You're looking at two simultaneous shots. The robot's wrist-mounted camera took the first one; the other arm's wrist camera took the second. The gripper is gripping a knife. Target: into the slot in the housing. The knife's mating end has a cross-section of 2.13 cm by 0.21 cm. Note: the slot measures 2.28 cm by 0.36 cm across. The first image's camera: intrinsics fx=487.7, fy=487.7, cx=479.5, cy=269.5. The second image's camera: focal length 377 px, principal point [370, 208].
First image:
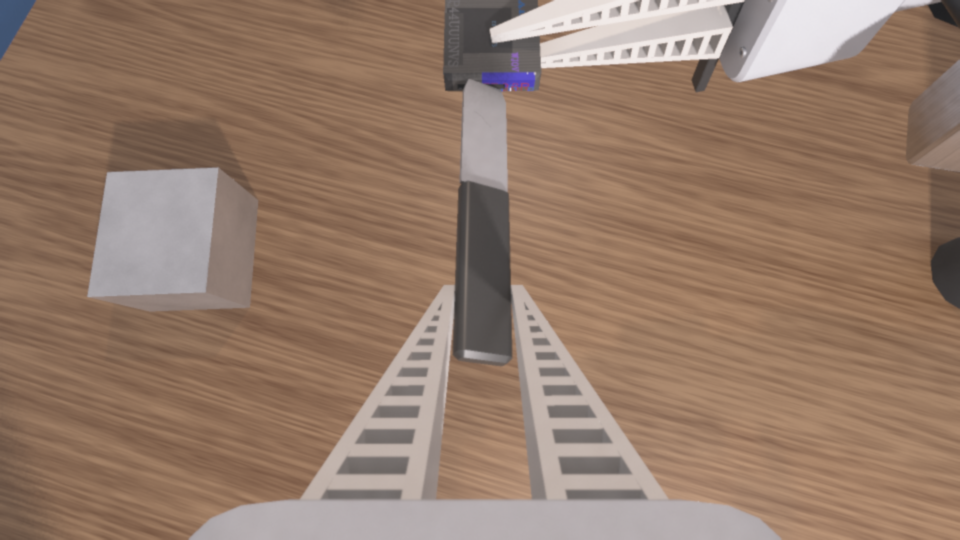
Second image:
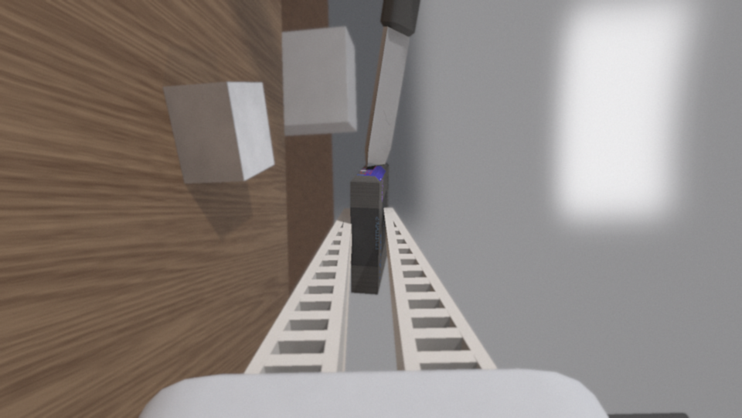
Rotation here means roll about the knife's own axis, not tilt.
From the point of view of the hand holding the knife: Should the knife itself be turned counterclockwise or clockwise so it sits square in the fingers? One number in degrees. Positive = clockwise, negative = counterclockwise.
-24
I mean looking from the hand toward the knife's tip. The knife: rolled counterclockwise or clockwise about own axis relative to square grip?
Clockwise
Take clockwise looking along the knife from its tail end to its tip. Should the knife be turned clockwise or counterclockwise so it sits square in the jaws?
Counterclockwise
